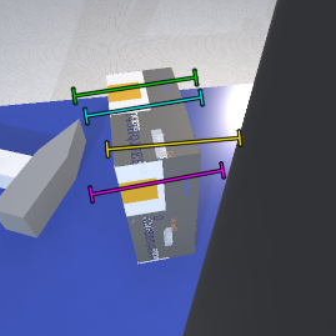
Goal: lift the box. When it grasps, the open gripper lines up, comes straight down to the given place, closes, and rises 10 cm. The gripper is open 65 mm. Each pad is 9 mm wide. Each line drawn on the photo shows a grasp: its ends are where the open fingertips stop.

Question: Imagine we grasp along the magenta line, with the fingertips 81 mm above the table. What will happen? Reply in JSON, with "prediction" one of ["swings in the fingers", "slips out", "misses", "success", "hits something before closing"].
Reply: {"prediction": "success"}
